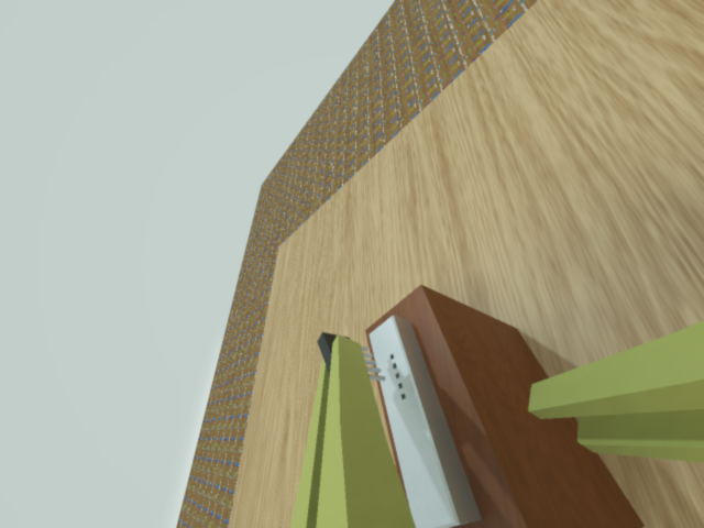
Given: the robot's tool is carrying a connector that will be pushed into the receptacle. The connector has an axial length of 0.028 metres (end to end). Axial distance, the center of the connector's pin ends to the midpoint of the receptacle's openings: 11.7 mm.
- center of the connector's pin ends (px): [375, 363]
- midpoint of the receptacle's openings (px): [397, 375]
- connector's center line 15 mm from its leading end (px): [350, 359]
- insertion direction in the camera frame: [0.78, 0.34, 0.53]
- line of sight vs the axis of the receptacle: 44 degrees
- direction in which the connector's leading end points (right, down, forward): [0.83, 0.28, 0.48]
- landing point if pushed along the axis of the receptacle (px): [392, 366]
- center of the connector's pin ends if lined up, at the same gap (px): [379, 372]
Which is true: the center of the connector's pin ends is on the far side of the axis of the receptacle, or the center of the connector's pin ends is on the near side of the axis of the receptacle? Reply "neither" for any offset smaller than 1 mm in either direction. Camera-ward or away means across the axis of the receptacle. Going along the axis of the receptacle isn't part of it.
far side
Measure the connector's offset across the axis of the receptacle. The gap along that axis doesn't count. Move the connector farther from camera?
No
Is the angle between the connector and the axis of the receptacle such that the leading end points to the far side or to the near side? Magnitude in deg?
4 degrees to the near side
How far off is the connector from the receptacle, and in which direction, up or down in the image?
3.6 mm up
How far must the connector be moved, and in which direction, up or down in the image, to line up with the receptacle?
3.6 mm down
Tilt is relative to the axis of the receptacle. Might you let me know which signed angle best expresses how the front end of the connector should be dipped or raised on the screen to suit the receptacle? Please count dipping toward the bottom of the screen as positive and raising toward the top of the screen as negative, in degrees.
+2°
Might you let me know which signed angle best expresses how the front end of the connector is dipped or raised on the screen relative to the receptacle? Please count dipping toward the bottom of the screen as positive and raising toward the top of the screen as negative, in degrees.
-2°
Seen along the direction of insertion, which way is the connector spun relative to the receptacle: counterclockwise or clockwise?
It's spun counterclockwise.
